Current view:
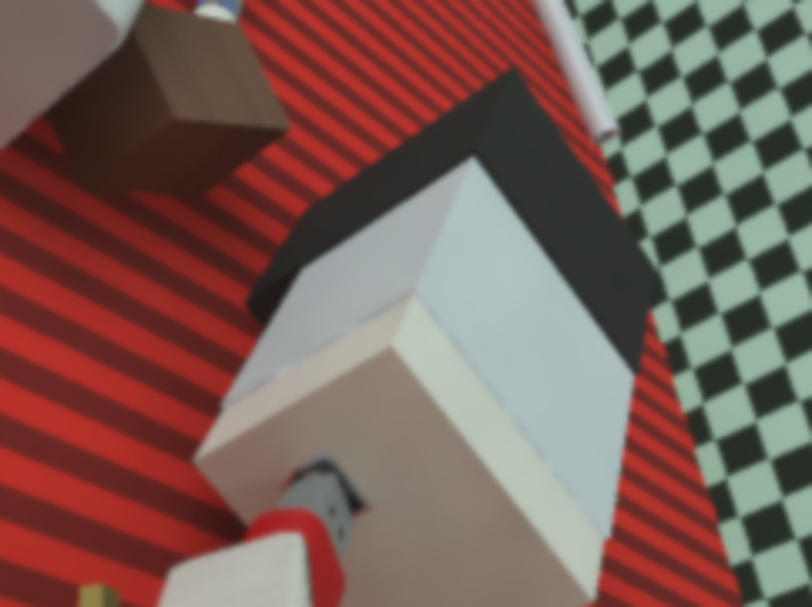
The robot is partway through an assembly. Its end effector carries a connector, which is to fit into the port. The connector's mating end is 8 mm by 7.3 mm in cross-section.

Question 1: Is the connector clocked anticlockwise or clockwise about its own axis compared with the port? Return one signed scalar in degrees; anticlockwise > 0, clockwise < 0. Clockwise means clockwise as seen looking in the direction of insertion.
-20

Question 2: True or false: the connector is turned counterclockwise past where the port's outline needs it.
False

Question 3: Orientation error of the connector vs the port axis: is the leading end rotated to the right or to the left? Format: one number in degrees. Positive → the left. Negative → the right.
2

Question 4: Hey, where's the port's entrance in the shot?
(322, 494)

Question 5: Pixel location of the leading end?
(318, 502)

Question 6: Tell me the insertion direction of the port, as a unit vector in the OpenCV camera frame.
[0.31, -0.55, 0.78]

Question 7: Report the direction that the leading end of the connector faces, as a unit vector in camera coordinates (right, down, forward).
[0.26, -0.52, 0.81]

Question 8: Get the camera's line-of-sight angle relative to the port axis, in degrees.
37 degrees

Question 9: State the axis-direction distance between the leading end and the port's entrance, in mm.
2 mm

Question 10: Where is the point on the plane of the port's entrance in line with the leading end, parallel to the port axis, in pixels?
(322, 494)

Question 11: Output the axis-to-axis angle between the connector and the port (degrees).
4 degrees
